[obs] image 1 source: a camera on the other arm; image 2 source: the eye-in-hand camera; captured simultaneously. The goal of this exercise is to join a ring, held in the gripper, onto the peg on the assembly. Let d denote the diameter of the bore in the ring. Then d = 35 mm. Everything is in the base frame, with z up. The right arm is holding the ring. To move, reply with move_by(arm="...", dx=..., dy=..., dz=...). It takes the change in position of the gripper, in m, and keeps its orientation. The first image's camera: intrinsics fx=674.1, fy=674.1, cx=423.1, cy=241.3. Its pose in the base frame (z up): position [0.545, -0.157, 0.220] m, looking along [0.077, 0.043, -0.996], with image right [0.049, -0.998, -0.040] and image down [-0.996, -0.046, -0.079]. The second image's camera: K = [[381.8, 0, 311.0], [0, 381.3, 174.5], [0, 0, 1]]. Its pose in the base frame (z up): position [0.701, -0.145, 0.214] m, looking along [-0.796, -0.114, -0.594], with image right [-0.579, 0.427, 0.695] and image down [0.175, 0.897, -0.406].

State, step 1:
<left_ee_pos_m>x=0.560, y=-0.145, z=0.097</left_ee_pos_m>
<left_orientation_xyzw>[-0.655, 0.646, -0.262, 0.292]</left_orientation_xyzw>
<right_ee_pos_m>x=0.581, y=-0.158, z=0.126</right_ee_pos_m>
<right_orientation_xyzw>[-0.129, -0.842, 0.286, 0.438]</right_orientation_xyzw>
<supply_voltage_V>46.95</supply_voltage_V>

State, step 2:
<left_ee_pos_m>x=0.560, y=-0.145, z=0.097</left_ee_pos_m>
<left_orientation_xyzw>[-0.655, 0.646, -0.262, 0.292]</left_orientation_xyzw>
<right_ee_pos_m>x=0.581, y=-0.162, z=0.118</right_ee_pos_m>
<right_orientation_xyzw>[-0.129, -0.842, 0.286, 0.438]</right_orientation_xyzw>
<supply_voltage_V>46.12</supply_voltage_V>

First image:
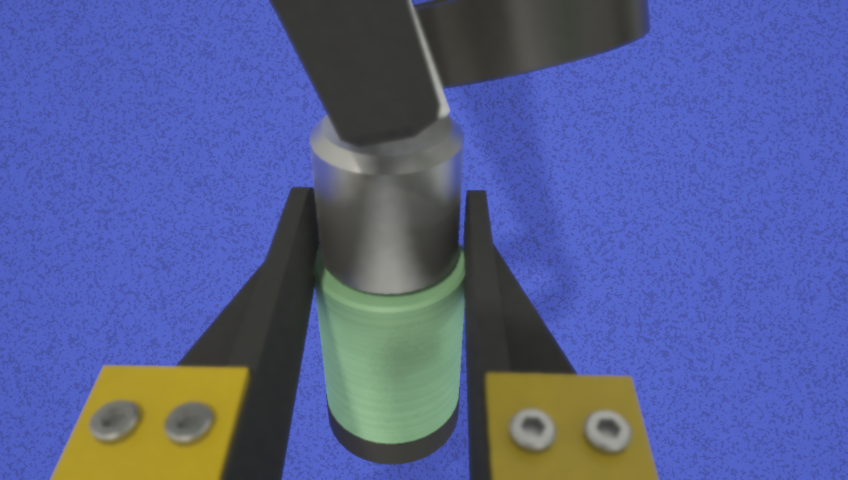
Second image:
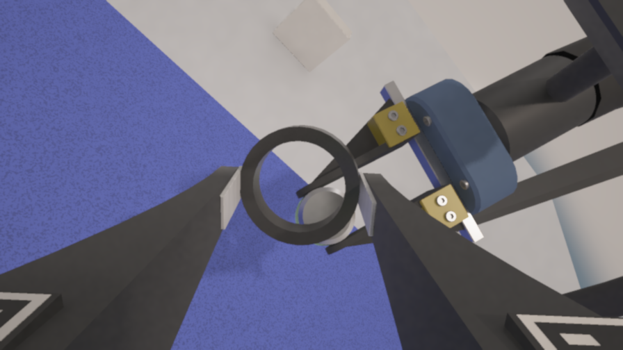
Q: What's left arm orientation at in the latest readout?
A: [-0.655, 0.646, -0.262, 0.292]
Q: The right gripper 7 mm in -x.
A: move_by(arm="right", dx=-0.007, dy=0.000, dz=0.000)
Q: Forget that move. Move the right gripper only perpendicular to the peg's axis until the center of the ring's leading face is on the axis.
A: move_by(arm="right", dx=-0.003, dy=0.016, dz=0.003)
